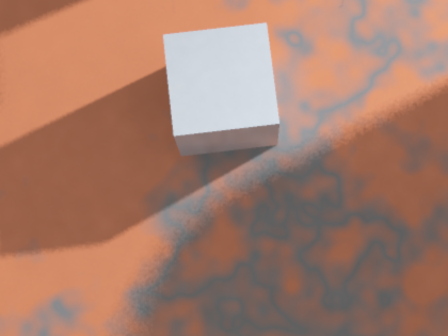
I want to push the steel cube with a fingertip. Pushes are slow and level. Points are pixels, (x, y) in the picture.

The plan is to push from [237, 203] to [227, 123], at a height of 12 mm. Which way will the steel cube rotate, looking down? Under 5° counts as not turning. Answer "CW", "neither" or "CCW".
neither

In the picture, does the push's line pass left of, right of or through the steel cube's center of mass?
Through it

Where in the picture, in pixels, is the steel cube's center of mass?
[222, 91]

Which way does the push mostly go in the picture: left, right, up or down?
up
